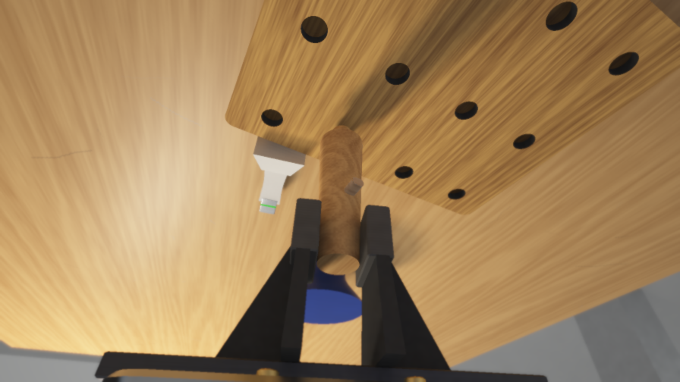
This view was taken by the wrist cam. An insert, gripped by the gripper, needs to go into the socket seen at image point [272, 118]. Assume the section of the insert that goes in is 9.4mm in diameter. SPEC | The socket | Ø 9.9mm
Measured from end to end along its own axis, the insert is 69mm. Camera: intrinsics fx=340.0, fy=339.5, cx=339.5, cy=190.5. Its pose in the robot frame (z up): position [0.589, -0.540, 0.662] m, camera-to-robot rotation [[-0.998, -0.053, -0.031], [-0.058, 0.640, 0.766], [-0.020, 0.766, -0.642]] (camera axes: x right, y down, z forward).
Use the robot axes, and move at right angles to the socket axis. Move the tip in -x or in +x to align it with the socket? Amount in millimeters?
+x, 31.9 mm
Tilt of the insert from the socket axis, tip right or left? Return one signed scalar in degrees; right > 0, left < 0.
0
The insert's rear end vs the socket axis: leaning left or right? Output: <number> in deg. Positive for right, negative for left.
0
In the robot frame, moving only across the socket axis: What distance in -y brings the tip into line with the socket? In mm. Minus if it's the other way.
4.9
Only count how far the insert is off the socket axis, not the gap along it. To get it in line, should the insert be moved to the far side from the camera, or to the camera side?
To the camera side, 1.2 mm.
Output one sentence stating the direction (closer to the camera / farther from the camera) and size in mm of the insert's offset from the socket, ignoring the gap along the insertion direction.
The insert is 1.2 mm farther from the camera.
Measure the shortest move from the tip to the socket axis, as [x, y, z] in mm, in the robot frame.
[31.9, -4.9, 0.0]
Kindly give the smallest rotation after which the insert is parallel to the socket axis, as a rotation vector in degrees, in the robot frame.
[-2, 0, 0]
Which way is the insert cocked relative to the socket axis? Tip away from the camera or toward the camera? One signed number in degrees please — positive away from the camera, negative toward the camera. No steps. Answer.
2
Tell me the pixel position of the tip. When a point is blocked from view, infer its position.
(341, 133)
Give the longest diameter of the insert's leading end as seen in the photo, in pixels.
19 px
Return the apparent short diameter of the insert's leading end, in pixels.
15 px
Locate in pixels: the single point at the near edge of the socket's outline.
(272, 109)
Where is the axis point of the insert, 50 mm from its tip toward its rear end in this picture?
(339, 219)
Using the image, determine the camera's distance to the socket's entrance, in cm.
16.1 cm
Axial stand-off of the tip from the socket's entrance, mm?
1.6 mm
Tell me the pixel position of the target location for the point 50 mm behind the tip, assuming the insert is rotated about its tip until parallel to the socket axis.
(339, 221)
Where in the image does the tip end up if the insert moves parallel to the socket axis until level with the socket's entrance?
(341, 130)
